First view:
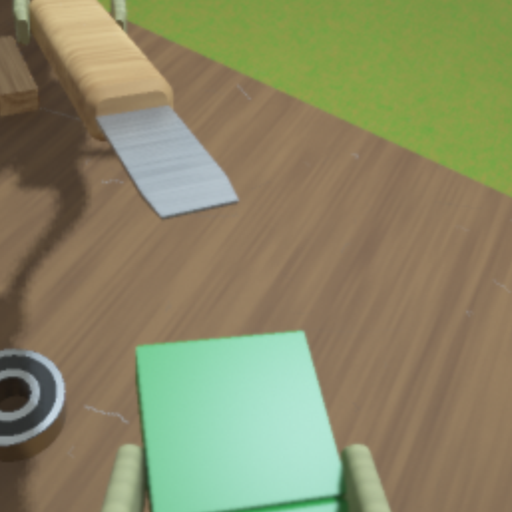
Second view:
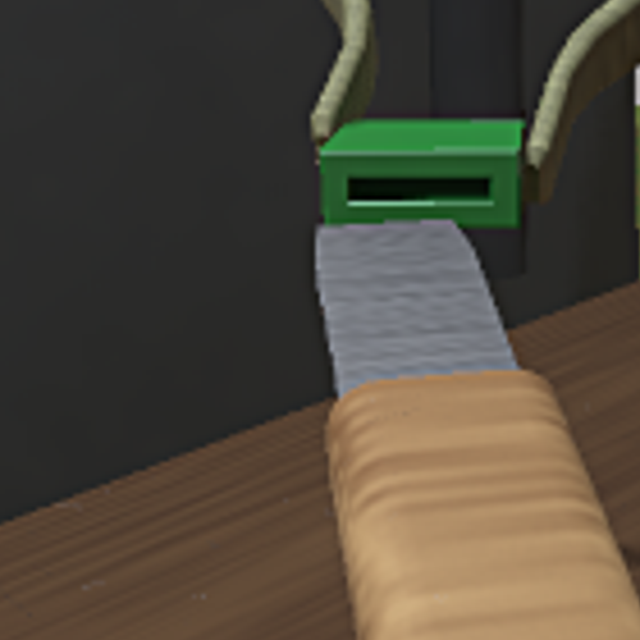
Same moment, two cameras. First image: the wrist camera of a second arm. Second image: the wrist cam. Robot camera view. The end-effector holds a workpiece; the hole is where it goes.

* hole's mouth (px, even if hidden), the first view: (217, 353)
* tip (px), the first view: (200, 209)
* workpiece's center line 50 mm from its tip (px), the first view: (120, 95)
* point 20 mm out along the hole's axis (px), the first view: (198, 251)
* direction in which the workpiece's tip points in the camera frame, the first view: [0.40, 0.59, -0.70]
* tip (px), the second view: (385, 225)
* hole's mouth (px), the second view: (420, 190)
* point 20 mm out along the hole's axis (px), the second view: (406, 221)
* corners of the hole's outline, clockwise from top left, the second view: (349, 179), (491, 178), (491, 200), (350, 202)
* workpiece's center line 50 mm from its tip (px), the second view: (460, 494)
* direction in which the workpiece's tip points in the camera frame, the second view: [-0.22, -0.53, 0.82]
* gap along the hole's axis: 28 mm
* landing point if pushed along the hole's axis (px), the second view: (408, 181)
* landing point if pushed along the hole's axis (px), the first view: (228, 348)

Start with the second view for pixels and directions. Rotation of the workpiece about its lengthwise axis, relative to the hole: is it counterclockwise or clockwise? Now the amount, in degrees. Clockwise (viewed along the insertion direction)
clockwise, 1°

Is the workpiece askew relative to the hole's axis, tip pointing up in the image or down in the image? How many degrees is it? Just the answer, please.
up, 15°

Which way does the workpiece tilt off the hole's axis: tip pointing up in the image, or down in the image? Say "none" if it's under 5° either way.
up

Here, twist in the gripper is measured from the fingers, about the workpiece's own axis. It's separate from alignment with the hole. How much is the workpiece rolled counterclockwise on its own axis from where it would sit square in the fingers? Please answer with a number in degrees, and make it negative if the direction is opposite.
-3

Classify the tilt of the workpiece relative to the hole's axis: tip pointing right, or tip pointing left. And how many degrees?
left, 12°

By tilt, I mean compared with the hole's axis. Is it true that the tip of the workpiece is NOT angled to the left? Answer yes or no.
no
